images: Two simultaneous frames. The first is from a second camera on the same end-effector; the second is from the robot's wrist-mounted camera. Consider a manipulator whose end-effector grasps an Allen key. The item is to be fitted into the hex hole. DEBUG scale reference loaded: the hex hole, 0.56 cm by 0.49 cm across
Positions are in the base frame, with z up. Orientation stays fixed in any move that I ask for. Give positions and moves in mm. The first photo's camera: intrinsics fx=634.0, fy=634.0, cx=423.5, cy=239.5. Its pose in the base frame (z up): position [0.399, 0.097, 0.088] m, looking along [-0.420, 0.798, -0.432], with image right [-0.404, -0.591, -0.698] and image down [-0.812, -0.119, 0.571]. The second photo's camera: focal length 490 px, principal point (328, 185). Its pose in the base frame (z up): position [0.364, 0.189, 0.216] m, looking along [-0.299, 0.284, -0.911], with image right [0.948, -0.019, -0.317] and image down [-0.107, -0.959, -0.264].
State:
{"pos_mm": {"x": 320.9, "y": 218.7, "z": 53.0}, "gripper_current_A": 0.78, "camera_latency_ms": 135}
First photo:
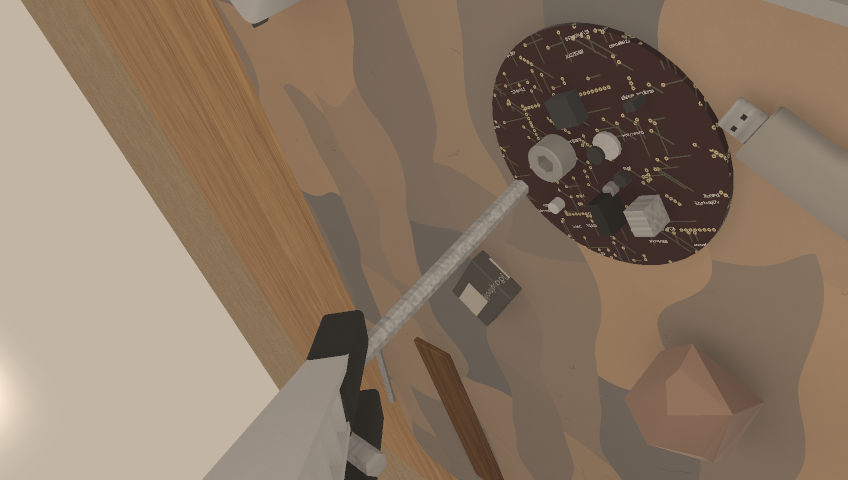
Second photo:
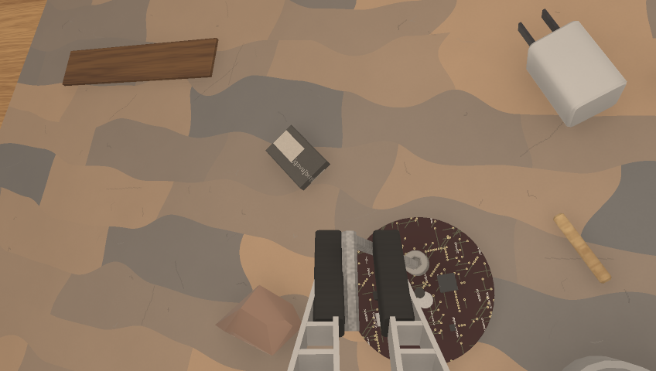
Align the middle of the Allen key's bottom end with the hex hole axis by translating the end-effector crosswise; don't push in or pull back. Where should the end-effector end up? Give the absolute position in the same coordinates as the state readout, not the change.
{"x": 320.0, "y": 221.1, "z": 53.0}
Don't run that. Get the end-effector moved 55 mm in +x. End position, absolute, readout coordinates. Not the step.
{"x": 375.9, "y": 218.7, "z": 53.0}
